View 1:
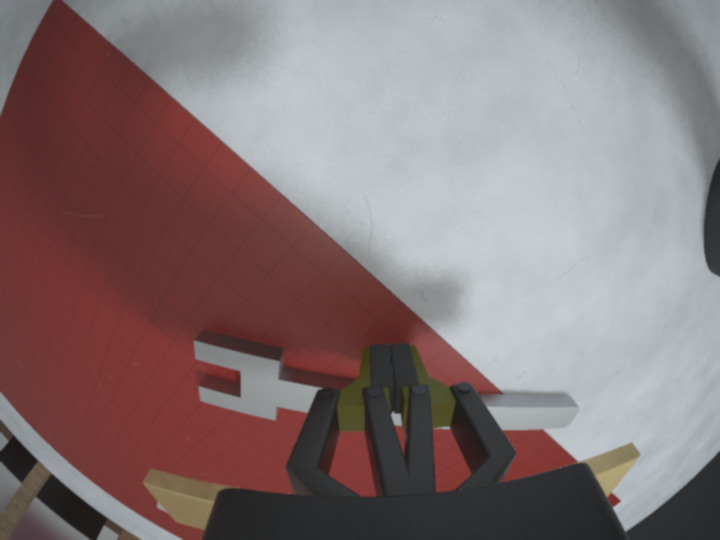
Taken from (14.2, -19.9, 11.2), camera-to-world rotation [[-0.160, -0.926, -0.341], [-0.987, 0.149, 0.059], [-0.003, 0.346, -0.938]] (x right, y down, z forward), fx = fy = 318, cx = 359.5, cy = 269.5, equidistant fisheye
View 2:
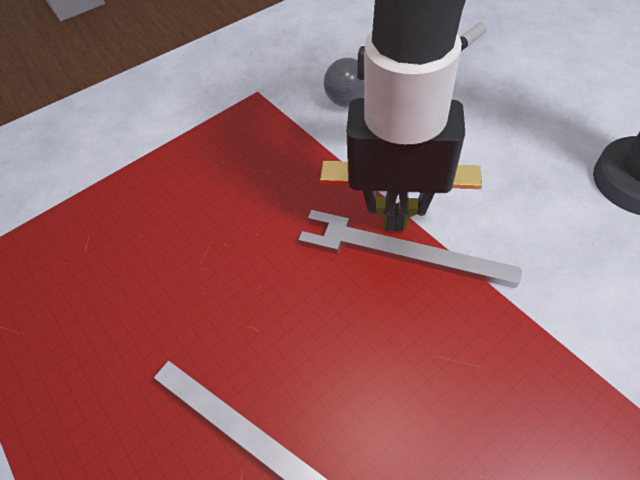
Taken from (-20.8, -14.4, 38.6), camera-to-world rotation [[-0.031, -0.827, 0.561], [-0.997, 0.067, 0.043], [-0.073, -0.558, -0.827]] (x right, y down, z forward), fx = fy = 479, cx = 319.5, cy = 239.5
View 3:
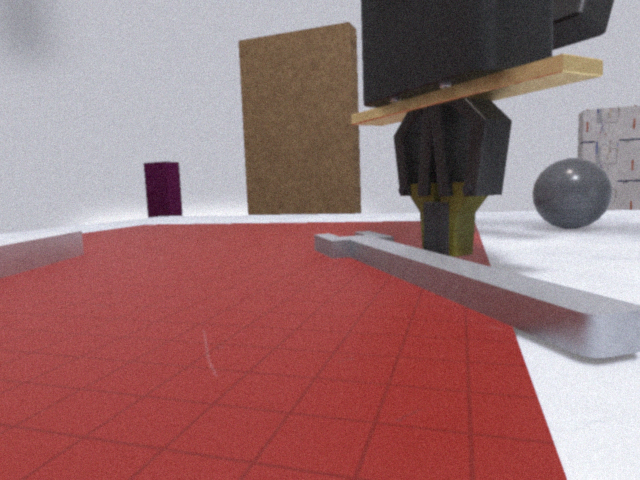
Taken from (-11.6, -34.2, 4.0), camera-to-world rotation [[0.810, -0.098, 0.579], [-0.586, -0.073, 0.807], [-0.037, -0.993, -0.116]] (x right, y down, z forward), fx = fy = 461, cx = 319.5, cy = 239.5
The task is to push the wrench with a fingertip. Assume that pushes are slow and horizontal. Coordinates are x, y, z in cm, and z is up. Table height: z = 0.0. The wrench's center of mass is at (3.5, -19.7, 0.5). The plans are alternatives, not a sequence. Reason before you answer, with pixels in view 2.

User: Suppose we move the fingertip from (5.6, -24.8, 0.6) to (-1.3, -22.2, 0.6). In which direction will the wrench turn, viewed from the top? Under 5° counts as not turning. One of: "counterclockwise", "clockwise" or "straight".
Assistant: Center of mass: (397, 249)
Path: (448, 226) to (432, 292)
Looking along the push, its line passes 4.1 cm left of the center of mass.
Pushing on the left turns it clockwise.
Answer: clockwise

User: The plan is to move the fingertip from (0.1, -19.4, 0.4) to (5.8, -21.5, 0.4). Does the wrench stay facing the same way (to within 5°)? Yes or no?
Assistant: Center of mass: (397, 249)
Path: (398, 281) to (413, 227)
Looking along the push, its line passes 0.9 cm right of the center of mass.
Pushing on the right turns it counterclockwise.
Answer: No

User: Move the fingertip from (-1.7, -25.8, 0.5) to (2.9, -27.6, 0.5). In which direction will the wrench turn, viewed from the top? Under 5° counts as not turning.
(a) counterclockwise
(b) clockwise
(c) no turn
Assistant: Center of mass: (397, 249)
Path: (475, 293) to (483, 248)
Looking along the push, its line passes 7.6 cm right of the center of mass.
Pushing on the right turns it counterclockwise.
Answer: a

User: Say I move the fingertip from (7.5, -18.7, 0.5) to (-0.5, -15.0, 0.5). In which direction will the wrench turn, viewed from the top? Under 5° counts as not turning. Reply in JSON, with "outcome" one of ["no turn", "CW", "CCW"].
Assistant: Center of mass: (397, 249)
Path: (382, 215) to (350, 289)
Looking along the push, its line passes 2.5 cm right of the center of mass.
Pushing on the right turns it counterclockwise.
Answer: {"outcome": "CCW"}
